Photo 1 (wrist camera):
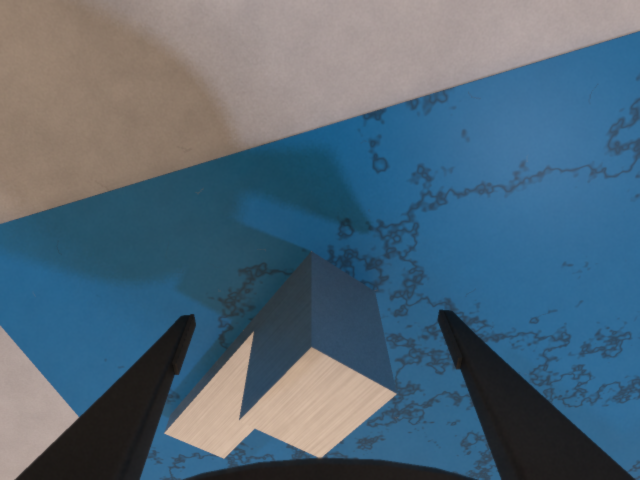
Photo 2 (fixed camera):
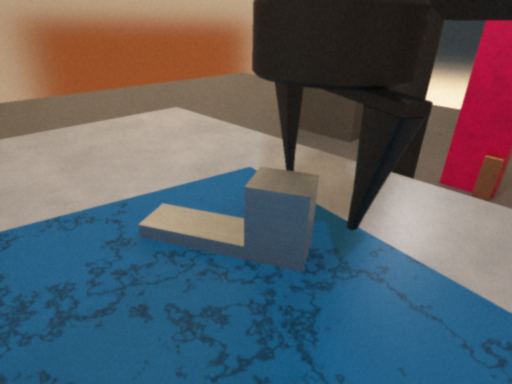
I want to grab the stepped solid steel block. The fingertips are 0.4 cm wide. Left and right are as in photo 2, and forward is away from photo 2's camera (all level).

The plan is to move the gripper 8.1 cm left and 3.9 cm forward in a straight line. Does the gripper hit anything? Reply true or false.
true
